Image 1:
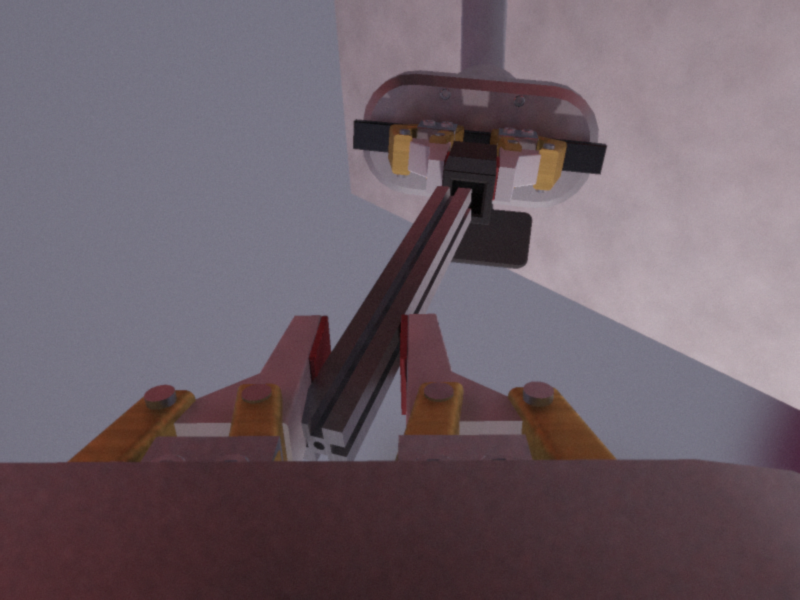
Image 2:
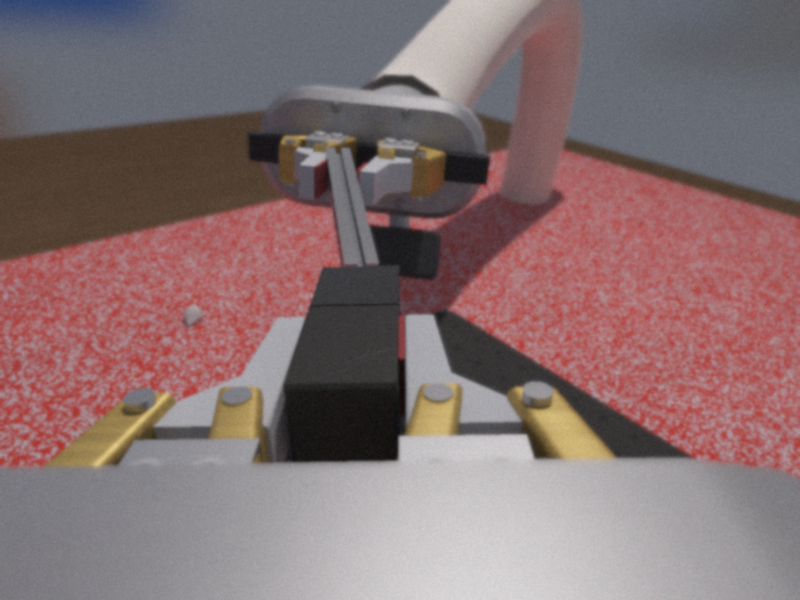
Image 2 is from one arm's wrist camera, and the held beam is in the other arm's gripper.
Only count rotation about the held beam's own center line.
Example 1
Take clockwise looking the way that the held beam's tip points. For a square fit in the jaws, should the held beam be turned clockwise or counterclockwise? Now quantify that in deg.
clockwise, 2°

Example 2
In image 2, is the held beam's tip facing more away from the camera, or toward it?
toward
